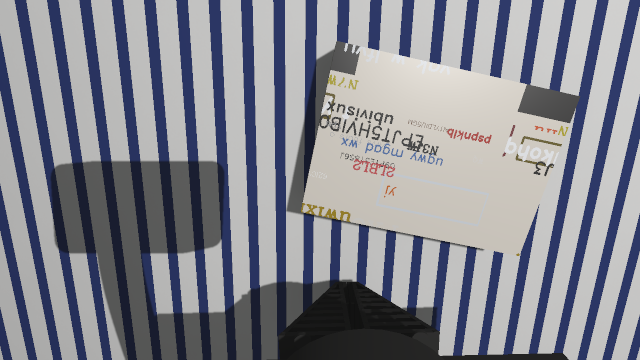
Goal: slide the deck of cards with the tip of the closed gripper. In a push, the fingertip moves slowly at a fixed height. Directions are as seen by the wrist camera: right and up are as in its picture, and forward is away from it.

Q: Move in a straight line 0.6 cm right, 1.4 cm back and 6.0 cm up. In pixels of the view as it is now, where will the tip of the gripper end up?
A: (363, 166)

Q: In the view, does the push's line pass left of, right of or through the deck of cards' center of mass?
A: Left of it

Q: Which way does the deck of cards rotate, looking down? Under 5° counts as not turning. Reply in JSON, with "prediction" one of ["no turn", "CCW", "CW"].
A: {"prediction": "CW"}

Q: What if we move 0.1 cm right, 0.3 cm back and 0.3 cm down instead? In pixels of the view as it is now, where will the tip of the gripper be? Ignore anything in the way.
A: (348, 304)
